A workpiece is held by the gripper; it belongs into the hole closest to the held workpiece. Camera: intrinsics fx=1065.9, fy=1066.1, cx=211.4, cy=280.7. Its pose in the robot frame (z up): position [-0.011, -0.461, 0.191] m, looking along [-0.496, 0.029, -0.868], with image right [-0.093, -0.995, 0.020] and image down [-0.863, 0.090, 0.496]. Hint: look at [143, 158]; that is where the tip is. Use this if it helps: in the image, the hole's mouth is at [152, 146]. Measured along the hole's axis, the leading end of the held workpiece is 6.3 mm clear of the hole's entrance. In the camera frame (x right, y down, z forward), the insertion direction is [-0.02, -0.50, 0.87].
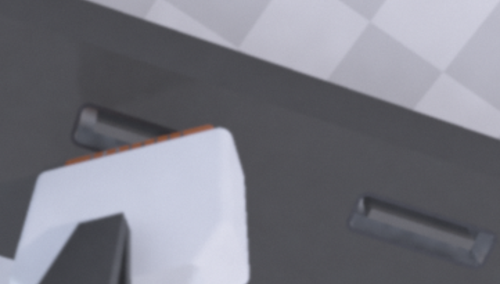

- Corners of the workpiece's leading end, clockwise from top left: [63, 161], [212, 123], [222, 156], [76, 193]
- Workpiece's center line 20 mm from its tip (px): [135, 220]
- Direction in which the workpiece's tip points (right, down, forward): [0.00, -0.55, 0.83]
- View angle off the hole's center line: 23°
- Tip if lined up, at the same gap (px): [151, 161]
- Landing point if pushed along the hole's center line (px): [144, 143]

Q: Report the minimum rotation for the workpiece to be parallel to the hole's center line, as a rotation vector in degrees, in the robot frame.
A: [1, 4, 0]

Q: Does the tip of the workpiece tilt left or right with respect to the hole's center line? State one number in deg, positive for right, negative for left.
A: 1

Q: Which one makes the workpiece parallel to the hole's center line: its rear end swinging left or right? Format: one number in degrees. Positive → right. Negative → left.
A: 1

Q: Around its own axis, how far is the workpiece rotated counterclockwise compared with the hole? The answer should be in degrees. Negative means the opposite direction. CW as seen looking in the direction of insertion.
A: 35

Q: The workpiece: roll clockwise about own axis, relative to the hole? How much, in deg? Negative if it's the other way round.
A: -35

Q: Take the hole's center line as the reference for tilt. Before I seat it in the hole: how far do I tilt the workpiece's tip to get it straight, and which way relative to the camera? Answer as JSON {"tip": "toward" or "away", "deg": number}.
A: {"tip": "away", "deg": 4}

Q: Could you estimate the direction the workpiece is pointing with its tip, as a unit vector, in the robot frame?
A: [0.06, -0.03, -1.00]

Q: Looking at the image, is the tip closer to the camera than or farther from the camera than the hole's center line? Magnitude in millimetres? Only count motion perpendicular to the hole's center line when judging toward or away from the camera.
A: 0.4 mm closer

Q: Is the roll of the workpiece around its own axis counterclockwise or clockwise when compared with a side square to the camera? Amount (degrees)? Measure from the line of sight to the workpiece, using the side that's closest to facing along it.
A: 24° counterclockwise

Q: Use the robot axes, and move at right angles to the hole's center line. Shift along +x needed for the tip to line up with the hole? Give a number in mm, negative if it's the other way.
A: -0.6

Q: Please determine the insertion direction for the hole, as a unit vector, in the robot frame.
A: [0.00, 0.00, -1.00]
